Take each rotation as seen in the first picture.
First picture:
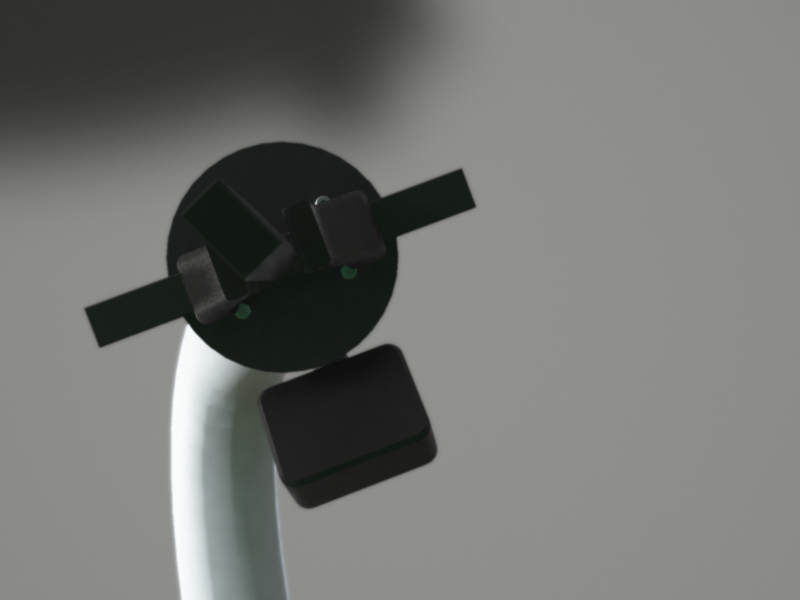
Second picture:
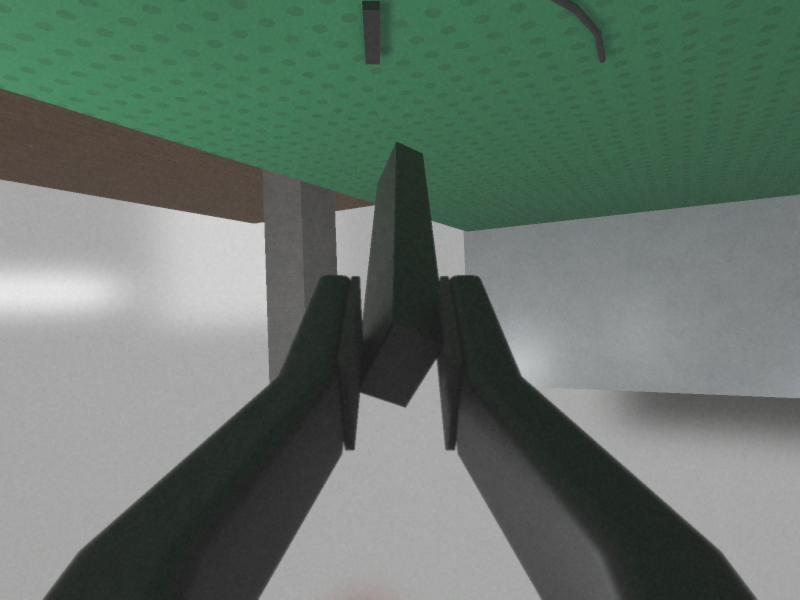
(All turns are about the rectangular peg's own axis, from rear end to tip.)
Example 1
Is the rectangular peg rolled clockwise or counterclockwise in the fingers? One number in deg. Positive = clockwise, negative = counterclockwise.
-24

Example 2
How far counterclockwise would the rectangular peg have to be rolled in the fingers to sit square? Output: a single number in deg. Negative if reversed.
-24
